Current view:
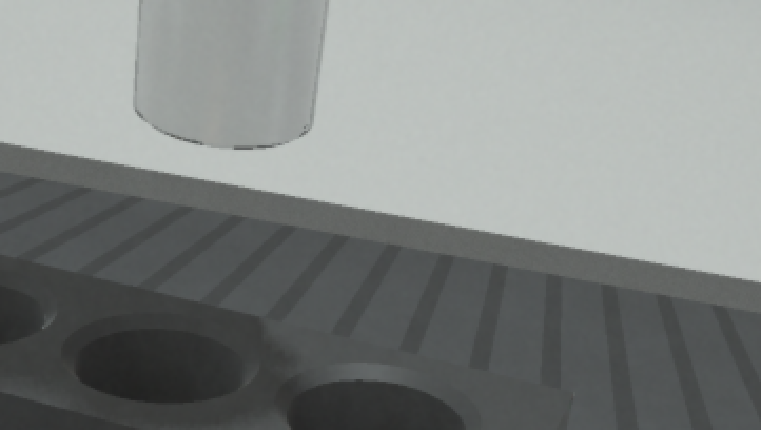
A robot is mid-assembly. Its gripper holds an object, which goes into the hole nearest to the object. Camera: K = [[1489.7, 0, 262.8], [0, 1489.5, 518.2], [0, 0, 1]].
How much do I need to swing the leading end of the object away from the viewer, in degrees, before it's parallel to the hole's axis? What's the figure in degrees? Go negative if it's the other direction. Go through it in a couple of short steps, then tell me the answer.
Leading end at [223, 117]
10 mm back along its center line: [229, 50]
If it were straight, that would be at [227, 48]
The difference has a component of 0.9 px toward the viewer
At about 1.95 px/mm, that's 0.9 / 1.95 = 0.5 mm
Its rear end leans asin(0.5 / 10) = 3° that way, so its leading end points away from the viewer
Answer: -3
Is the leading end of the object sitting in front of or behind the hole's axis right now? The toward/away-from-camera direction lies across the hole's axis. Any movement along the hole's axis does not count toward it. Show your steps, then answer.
Leading end at [223, 117], hole at [161, 355]
Gap along the axis ≈ 36.8 mm
Pushed straight in, it lands at [209, 342]
Its miss has a component of 15.4 px away from the viewer
Scale that way ≈ 2.83 px/mm
Offset = 15.4 / 2.83 = 5.4 mm
Answer: behind
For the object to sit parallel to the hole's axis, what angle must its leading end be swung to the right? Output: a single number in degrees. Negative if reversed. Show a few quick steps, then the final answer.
Leading end at [223, 117]
10 mm back along its center line: [229, 50]
If it were straight, that would be at [227, 48]
The difference has a component of 2.3 px to the right
At about 6.98 px/mm, that's 2.3 / 6.98 = 0.3 mm
Its rear end leans asin(0.3 / 10) = 2° that way, so its leading end points to the left
Answer: 2
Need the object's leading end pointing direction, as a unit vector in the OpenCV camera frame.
[-0.11, 0.81, 0.58]
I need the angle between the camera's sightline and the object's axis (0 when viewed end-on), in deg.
70
